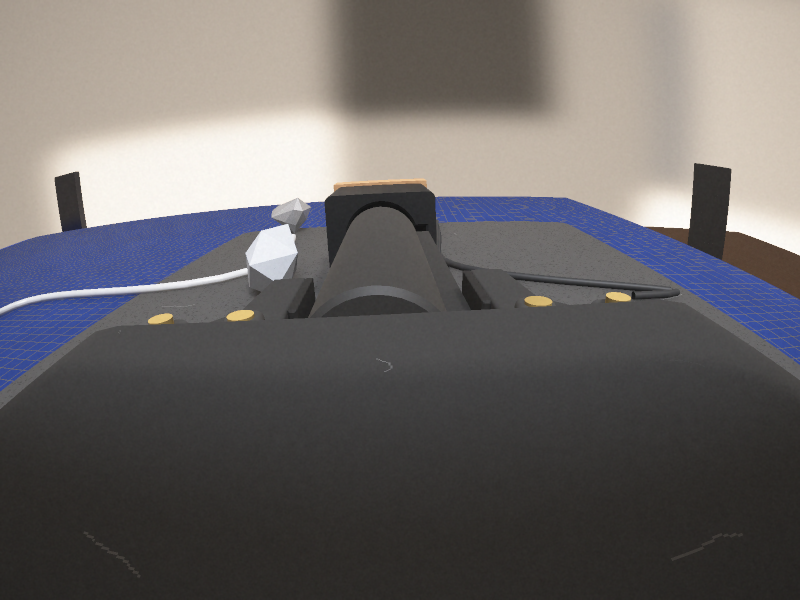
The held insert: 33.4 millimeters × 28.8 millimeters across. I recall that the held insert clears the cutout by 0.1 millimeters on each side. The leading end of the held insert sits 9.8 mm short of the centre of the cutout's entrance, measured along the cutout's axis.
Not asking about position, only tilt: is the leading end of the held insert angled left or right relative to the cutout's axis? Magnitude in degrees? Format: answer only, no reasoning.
0 degrees

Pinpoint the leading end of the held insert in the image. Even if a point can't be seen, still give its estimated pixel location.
(381, 241)

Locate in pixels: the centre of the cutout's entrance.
(381, 237)

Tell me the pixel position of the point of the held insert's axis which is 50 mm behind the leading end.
(380, 276)

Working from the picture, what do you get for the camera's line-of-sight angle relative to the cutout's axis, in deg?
11 degrees

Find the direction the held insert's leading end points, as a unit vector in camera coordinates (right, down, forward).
[-0.02, -0.35, 0.94]

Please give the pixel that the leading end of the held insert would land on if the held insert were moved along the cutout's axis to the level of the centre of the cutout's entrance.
(381, 236)

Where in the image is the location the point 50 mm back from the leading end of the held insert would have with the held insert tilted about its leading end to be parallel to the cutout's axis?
(381, 276)
